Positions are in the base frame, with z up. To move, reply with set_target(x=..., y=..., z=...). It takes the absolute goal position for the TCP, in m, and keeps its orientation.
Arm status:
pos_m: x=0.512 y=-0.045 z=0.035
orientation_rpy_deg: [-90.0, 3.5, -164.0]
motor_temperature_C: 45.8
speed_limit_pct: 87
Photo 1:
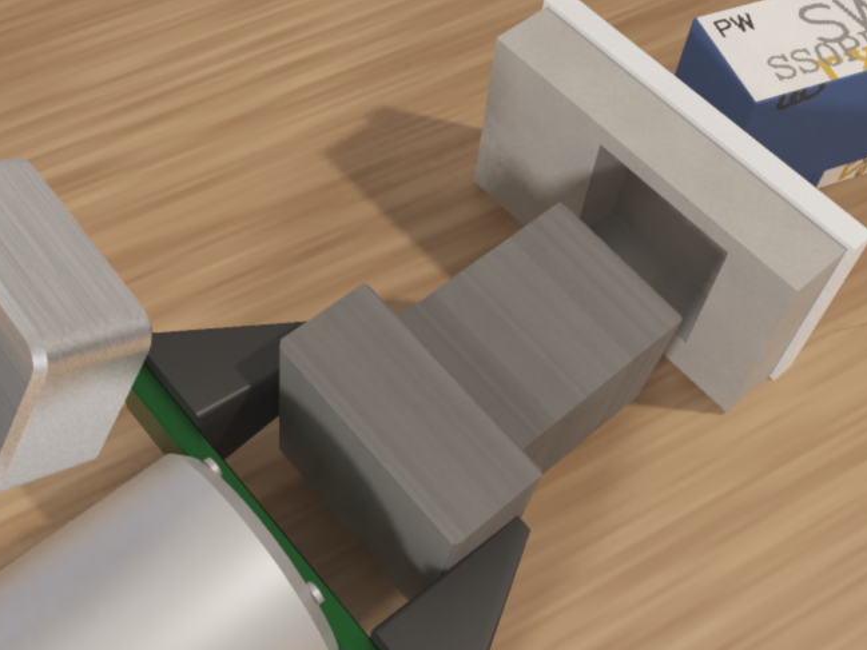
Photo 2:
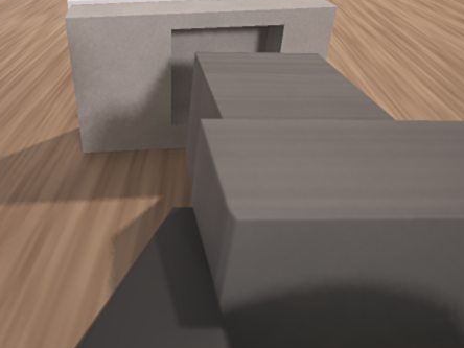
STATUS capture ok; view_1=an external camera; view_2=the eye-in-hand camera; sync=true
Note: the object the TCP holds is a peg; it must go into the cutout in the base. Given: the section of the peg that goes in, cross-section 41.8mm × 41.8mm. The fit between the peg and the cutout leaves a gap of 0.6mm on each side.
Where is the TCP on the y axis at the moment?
-0.045
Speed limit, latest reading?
87%
